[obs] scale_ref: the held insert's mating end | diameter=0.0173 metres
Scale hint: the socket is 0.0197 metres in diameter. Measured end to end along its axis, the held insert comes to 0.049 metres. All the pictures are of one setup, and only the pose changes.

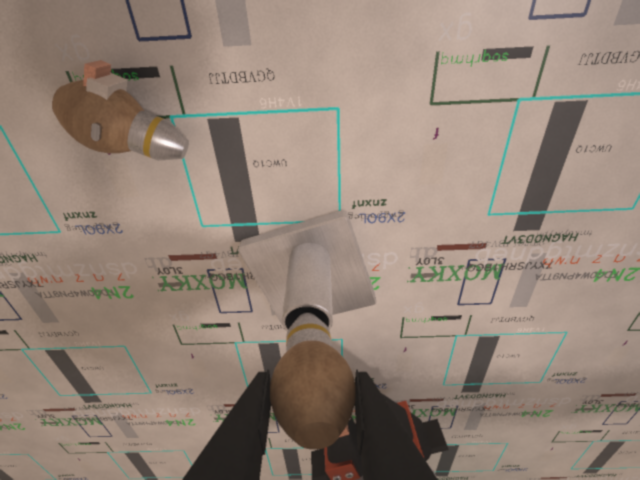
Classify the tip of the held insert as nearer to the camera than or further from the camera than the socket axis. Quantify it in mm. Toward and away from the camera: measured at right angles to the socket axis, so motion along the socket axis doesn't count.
nearer, 7 mm
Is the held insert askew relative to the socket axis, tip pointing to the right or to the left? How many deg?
left, 4.9°
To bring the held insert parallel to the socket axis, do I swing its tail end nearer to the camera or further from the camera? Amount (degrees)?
further, 6.5°
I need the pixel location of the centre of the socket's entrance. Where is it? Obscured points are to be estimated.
(307, 322)

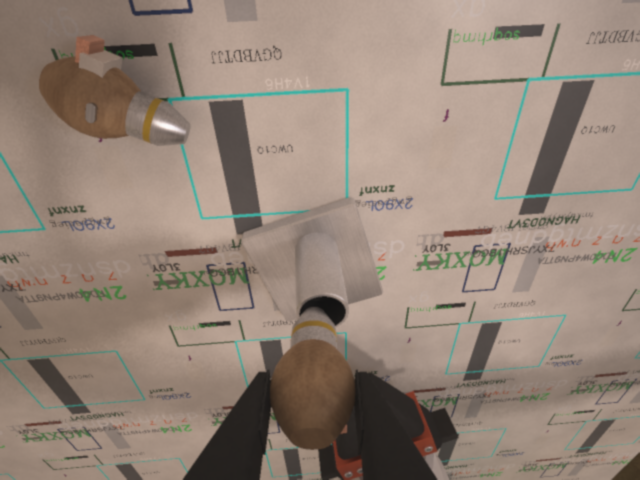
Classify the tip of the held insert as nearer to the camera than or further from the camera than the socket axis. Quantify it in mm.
nearer, 2 mm
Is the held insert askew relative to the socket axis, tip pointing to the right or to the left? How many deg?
right, 3.8°
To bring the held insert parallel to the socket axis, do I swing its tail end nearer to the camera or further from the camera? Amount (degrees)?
further, 0.3°
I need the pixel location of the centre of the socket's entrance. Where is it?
(322, 313)

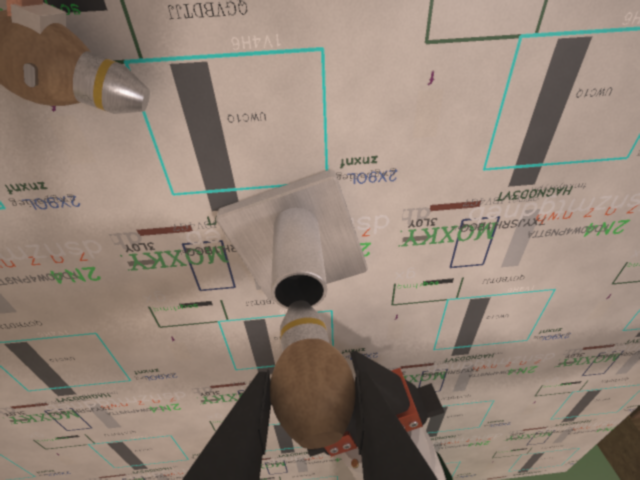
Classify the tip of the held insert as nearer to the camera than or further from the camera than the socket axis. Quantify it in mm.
further, 5 mm
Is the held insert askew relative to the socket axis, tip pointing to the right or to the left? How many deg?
left, 5.5°
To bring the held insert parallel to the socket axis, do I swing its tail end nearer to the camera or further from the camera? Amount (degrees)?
nearer, 4.3°
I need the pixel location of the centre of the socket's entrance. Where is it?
(299, 292)

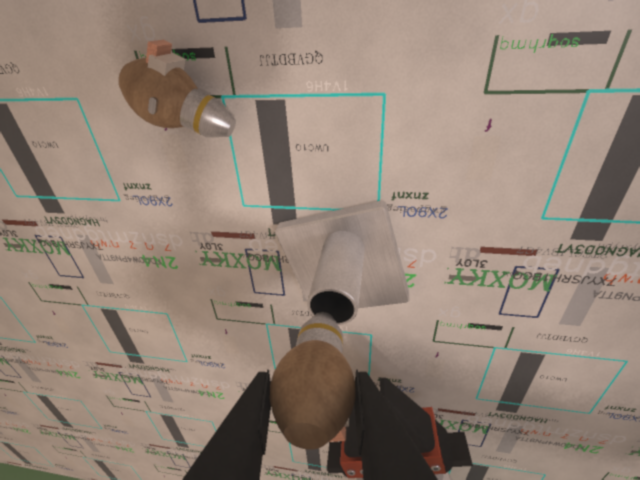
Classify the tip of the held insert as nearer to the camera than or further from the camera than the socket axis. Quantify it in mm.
nearer, 1 mm
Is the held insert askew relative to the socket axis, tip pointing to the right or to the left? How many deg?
left, 2.6°
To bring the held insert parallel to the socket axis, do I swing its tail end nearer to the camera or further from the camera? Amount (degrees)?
further, 5.7°
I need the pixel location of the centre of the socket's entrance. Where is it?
(331, 307)

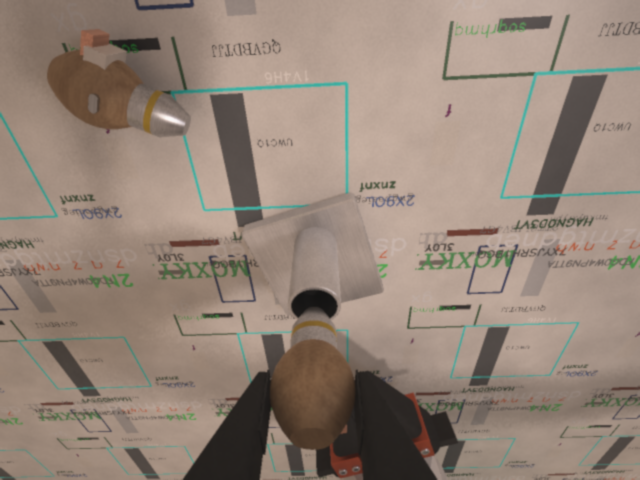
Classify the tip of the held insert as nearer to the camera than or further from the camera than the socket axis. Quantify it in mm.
0 mm
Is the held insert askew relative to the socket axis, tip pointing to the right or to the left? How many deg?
0.0°
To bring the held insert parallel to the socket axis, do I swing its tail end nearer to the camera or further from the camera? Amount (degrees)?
0.0°
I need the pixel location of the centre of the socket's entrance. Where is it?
(314, 306)
